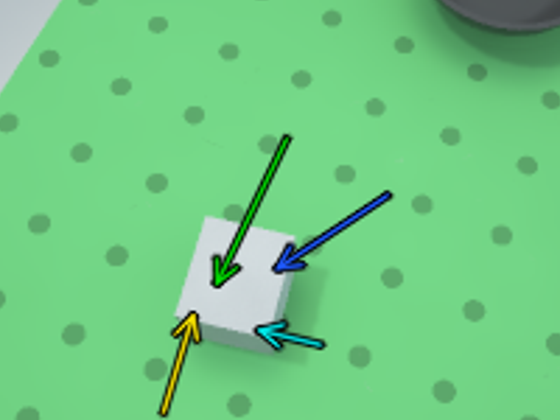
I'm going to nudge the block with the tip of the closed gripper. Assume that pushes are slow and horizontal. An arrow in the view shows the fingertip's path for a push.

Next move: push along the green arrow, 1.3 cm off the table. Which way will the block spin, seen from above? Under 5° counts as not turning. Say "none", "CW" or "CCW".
CCW
